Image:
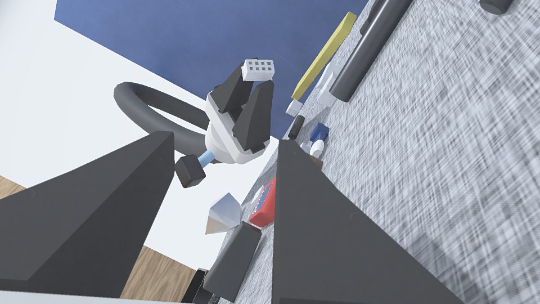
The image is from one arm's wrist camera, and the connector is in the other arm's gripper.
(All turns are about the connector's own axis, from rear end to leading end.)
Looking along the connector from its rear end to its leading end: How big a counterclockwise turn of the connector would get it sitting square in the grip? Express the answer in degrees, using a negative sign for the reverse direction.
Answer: -24
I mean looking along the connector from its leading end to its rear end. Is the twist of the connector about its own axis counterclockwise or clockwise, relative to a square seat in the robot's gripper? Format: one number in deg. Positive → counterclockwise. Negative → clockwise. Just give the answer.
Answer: -24
